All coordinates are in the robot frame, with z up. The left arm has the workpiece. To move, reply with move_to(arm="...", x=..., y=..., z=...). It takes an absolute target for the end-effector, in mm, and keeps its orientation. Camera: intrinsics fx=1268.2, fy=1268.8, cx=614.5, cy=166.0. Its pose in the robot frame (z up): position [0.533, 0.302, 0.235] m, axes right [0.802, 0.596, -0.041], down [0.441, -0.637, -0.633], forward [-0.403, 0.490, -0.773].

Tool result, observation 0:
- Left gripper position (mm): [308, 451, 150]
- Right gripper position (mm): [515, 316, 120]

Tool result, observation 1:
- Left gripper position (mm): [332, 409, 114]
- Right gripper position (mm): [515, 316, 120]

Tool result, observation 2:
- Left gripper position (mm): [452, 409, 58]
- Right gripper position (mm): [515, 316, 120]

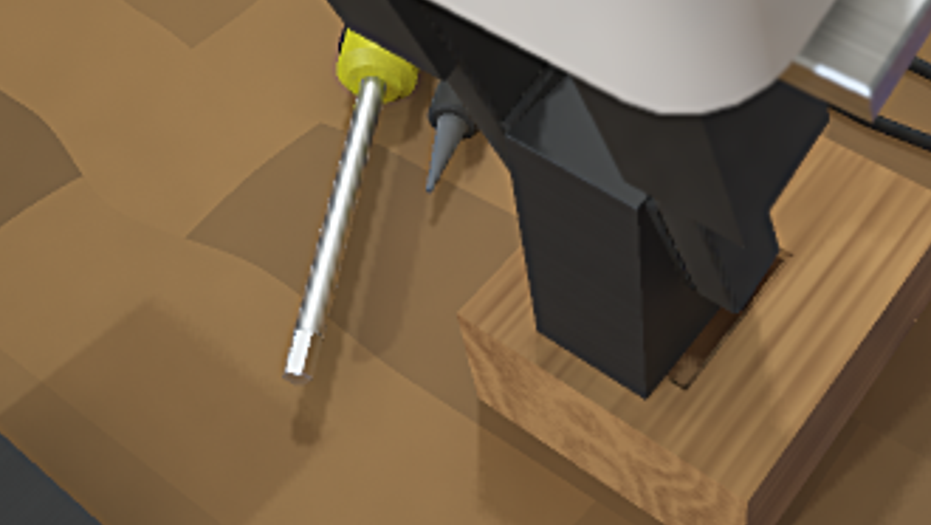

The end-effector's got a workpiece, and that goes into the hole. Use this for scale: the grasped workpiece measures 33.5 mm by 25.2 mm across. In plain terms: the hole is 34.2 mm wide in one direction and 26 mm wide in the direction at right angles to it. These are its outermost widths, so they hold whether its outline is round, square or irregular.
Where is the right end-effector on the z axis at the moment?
120 mm

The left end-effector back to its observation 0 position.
move_to(arm="left", x=308, y=451, z=150)
